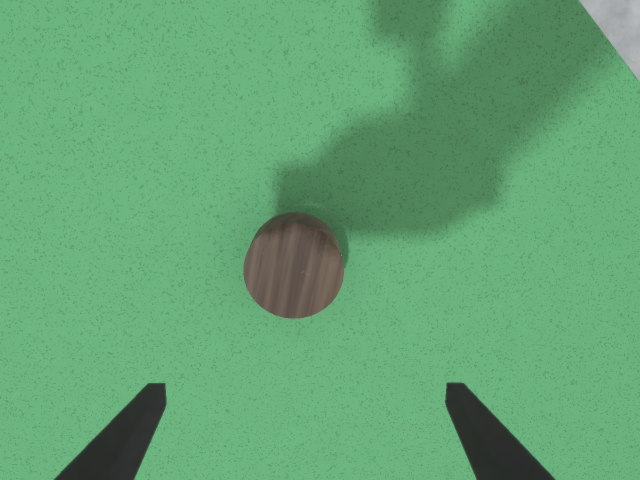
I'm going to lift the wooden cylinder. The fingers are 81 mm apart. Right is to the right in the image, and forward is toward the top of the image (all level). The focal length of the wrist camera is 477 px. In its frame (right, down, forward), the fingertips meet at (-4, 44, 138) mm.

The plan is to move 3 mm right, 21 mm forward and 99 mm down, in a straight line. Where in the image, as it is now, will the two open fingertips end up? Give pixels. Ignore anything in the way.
(228, 236) and (397, 237)

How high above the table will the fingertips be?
61 mm

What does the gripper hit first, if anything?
Nothing

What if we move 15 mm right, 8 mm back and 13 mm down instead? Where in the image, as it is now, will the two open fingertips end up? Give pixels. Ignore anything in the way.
(228, 390) and (480, 389)

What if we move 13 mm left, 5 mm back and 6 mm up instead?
(116, 421) and (406, 420)

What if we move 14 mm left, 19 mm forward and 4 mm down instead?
(113, 325) and (397, 325)

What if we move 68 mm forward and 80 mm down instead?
(208, 136) and (403, 138)
